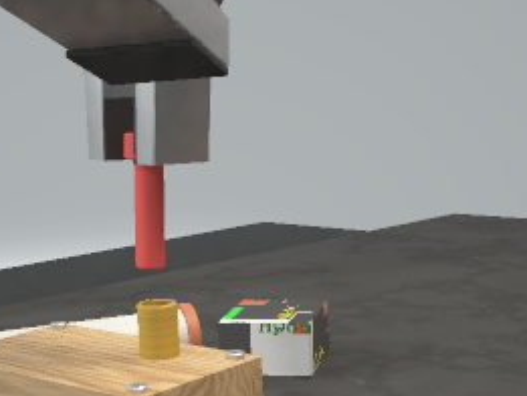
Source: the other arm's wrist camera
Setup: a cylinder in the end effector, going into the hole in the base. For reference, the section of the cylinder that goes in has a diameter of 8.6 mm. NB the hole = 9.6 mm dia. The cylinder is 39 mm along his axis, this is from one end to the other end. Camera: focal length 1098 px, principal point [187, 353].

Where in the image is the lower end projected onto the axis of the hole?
[154, 263]
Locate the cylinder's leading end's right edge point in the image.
[163, 266]
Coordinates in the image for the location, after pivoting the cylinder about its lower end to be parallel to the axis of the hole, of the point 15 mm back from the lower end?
[147, 216]
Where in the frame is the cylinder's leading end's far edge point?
[150, 264]
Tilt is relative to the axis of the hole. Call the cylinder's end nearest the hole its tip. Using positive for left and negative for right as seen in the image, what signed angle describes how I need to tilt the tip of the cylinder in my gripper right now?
-2.6°
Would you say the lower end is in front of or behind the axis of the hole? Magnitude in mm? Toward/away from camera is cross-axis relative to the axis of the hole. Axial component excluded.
Unclear from this view: somewhere between 14.0 mm in front and 1.0 mm in front. A closer look or another angle would help.
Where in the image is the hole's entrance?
[156, 302]
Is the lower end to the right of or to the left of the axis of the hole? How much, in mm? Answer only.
1.2 mm left
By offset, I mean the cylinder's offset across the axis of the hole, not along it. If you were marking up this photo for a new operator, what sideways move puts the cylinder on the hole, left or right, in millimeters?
Right, 1.2 mm
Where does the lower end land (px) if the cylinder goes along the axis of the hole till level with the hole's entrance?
[153, 306]
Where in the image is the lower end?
[150, 267]
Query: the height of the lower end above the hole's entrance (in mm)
11.9
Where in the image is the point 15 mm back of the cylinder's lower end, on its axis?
[149, 215]
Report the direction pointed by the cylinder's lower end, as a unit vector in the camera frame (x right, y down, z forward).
[0.01, 0.97, 0.25]
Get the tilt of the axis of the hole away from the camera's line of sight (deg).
78.5
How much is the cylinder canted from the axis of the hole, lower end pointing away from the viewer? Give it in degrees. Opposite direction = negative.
0.0
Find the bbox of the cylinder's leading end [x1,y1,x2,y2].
[137, 264, 163, 269]
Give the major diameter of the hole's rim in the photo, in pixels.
32
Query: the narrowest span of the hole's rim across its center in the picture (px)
6
